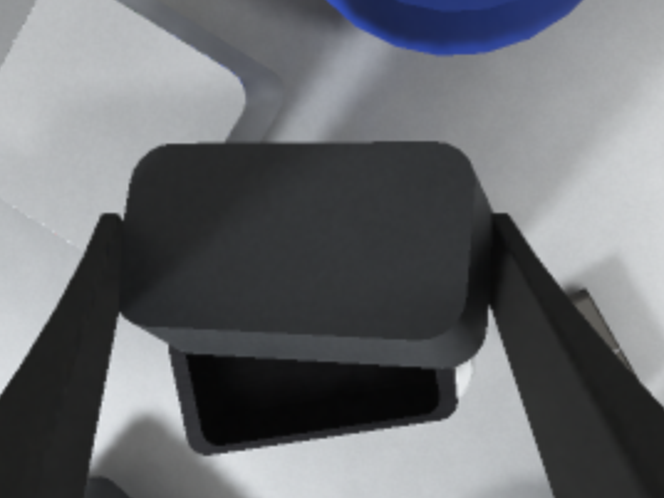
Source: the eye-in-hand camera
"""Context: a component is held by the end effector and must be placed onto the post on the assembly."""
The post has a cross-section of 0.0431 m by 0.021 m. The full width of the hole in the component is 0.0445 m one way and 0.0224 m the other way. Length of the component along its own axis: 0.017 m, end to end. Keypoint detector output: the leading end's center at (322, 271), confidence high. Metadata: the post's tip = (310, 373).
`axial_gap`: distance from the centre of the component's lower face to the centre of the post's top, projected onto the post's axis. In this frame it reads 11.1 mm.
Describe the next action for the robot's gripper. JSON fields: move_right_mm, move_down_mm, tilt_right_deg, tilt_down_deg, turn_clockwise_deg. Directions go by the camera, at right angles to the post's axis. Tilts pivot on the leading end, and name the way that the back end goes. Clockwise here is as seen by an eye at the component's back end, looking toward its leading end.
{"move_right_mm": -2.7, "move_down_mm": 17.9, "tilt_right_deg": 12, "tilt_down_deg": 25, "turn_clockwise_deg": -13}
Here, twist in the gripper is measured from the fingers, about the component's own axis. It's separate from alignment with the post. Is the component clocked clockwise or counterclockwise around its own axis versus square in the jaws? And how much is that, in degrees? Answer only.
8° clockwise
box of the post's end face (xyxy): [164, 284, 461, 458]
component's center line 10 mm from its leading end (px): (302, 250)
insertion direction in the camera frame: [0.14, -0.13, 0.98]
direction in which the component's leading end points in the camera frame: [0.33, 0.31, 0.89]
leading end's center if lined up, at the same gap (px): (303, 392)
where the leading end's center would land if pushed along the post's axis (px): (328, 259)
